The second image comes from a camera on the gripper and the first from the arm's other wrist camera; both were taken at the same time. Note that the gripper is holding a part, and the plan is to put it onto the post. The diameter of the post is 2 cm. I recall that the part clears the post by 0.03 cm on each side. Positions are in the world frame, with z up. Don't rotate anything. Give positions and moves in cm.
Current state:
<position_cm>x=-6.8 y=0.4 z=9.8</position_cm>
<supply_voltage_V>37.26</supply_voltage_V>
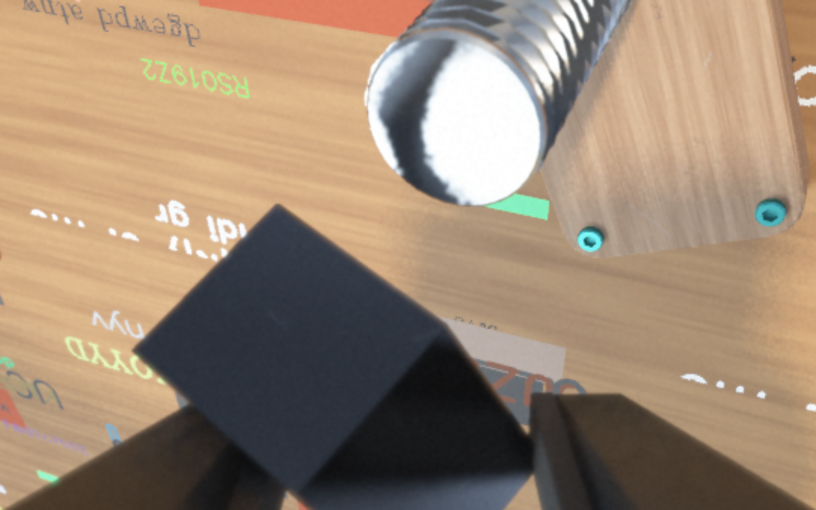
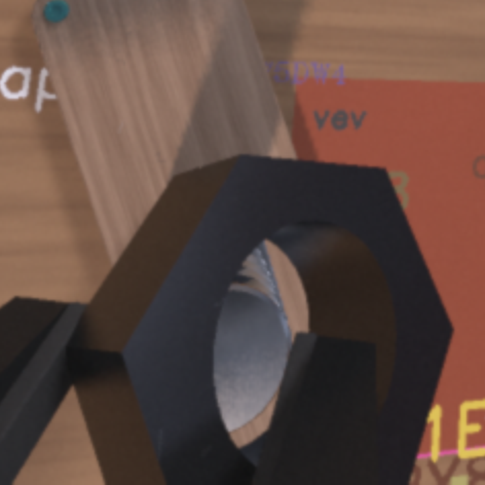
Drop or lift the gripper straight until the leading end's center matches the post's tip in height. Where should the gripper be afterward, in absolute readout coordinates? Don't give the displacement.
x=-6.8 y=0.4 z=7.9
